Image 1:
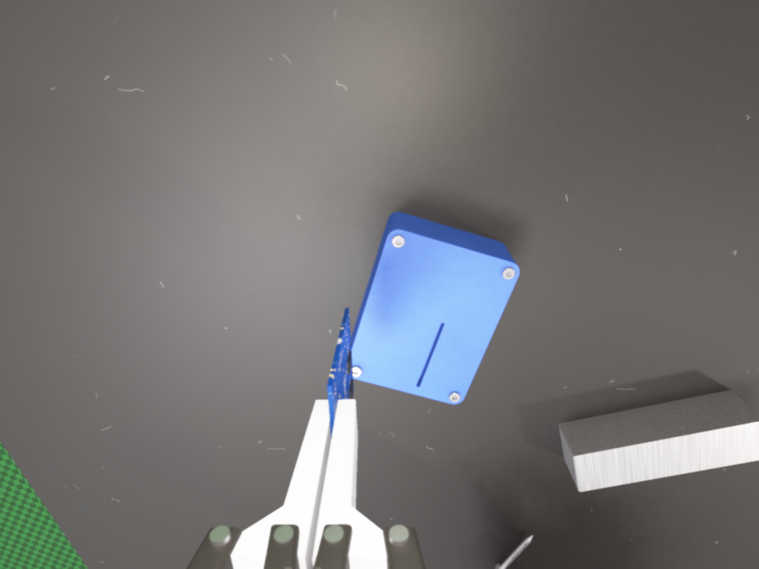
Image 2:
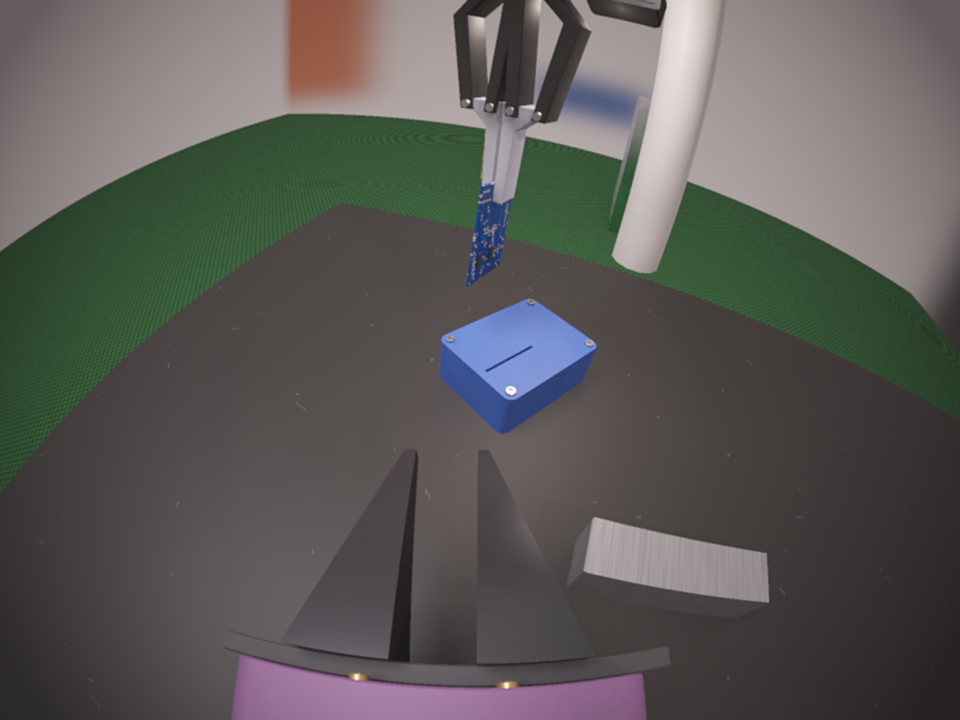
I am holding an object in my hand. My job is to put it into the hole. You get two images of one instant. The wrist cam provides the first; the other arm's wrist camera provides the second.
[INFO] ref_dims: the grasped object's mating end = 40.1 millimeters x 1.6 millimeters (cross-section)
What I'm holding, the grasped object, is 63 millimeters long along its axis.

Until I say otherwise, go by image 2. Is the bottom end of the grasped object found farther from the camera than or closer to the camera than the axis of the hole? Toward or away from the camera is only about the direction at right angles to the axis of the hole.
Farther
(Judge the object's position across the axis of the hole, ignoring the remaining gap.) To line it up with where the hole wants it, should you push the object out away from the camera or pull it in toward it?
Pull in
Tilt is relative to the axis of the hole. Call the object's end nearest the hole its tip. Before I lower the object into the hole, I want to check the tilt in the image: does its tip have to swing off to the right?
Yes
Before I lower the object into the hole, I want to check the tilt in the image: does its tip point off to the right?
No
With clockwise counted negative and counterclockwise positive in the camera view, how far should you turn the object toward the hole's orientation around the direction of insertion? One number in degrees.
-18.4°
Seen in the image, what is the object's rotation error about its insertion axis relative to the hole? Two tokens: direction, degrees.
anticlockwise 18.4
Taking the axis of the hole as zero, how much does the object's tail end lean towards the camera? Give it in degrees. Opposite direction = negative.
-3.2
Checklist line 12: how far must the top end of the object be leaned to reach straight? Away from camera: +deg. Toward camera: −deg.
-3.2°
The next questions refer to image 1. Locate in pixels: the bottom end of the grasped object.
(349, 349)
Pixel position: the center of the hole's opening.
(429, 355)
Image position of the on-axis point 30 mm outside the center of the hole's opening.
(434, 390)
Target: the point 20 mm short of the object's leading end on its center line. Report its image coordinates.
(345, 372)
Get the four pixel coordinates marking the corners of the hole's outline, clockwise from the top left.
(440, 322), (444, 323), (419, 387), (415, 386)
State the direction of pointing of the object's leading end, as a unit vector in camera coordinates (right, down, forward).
[0.02, -0.35, 0.94]
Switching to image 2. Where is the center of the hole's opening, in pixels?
(510, 358)
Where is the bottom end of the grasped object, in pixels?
(483, 275)
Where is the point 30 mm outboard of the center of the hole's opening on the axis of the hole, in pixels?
(518, 319)
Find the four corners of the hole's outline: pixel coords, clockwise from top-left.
(484, 370), (531, 345), (533, 347), (486, 372)
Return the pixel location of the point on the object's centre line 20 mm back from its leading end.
(488, 247)
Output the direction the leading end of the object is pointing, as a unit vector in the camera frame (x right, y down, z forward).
[-0.14, 0.76, 0.63]
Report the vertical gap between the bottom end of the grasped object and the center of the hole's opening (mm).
33.0
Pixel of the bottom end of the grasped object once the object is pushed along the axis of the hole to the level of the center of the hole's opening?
(478, 316)
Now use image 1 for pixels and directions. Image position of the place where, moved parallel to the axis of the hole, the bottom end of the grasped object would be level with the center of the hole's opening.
(355, 315)
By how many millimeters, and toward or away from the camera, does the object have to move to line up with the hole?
23.4 mm away from the camera.
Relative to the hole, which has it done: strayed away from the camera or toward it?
toward
